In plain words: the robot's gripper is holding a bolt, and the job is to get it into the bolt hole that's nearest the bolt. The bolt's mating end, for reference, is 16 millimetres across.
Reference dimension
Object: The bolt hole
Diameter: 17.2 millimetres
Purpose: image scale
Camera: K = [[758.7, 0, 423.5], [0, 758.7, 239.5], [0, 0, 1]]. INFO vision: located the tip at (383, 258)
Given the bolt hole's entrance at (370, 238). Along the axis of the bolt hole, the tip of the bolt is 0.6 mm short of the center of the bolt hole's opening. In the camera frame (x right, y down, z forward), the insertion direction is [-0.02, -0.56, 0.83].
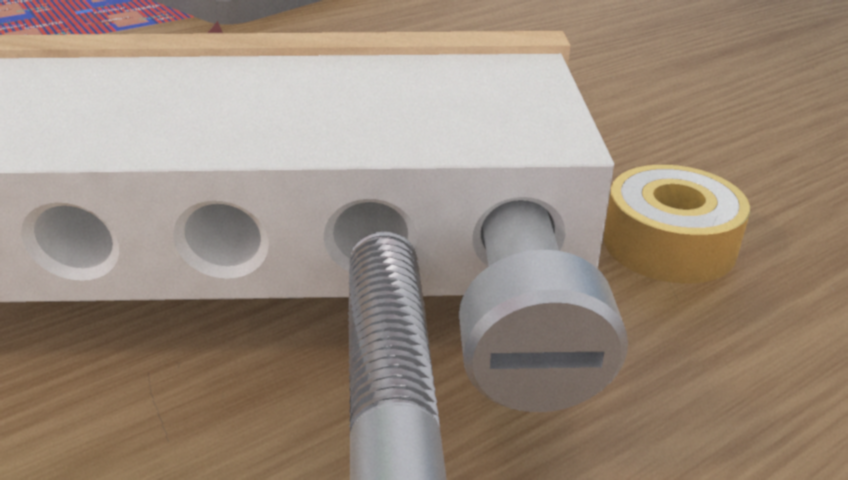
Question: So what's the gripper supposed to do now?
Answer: Swing the bolt's tail end 3° left, pivoting on its tip. Move the bolt 3.1 mm left and 4.9 mm toward the camera. Then guide it straight in.
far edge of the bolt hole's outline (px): (369, 269)
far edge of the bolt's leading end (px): (381, 283)
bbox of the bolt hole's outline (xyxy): [332, 206, 408, 269]
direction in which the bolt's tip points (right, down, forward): [-0.08, -0.55, 0.83]
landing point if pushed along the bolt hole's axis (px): (383, 257)
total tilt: 3°
